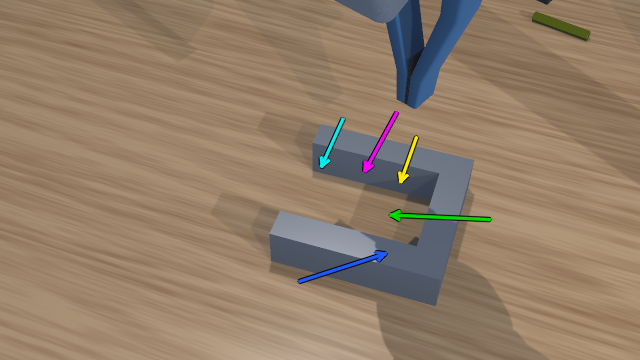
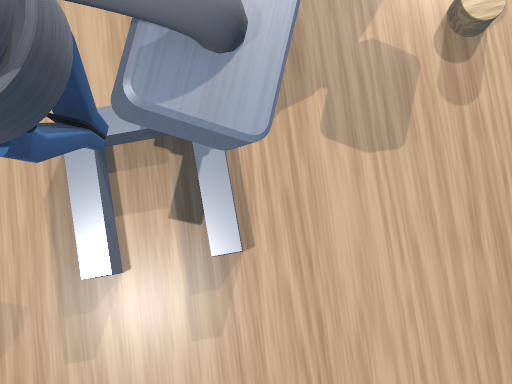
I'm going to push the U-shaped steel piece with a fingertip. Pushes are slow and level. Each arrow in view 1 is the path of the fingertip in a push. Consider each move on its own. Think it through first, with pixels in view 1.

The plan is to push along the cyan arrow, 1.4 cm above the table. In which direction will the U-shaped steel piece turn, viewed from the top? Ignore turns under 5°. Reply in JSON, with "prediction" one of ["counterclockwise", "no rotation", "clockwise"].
Center of mass: (389, 213)
Path: (342, 119) to (321, 166)
Looking along the push, its line passes 5.4 cm right of the center of mass.
Pushing on the right turns it counterclockwise.
Answer: {"prediction": "counterclockwise"}

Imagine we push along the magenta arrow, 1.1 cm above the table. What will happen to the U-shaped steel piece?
Center of mass: (389, 213)
Path: (396, 112) to (364, 170)
Looking along the push, its line passes 2.9 cm right of the center of mass.
Pushing on the right turns it counterclockwise.
Answer: It slides, and turns counterclockwise by about 10° (seen from above).
